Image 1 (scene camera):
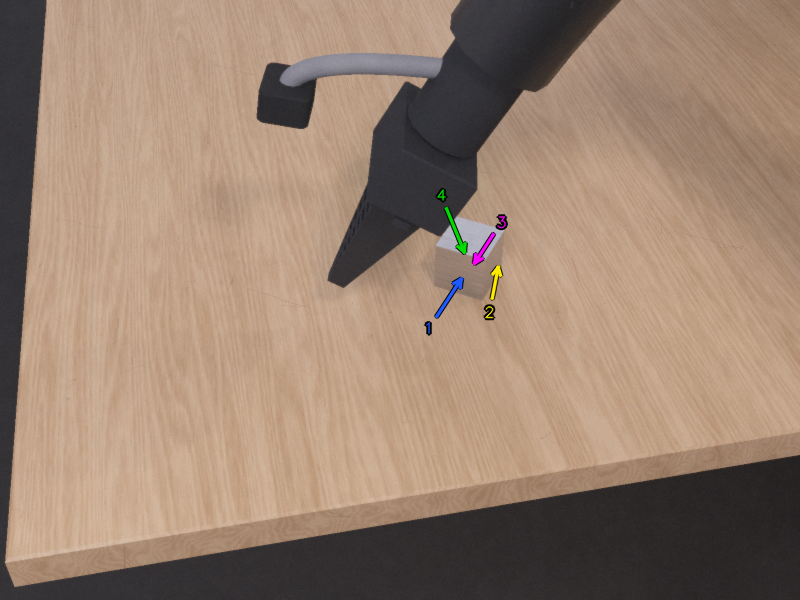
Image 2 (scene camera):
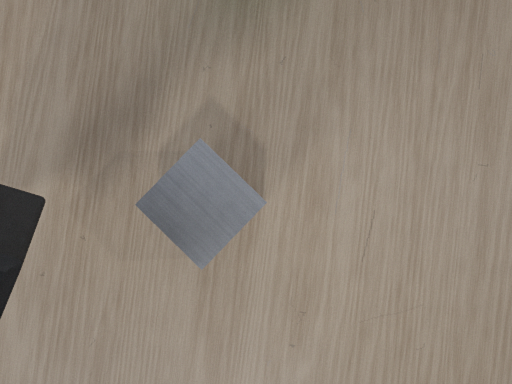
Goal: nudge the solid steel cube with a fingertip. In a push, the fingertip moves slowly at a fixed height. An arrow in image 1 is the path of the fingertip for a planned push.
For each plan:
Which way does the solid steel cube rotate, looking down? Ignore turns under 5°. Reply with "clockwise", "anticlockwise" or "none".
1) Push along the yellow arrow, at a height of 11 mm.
anticlockwise
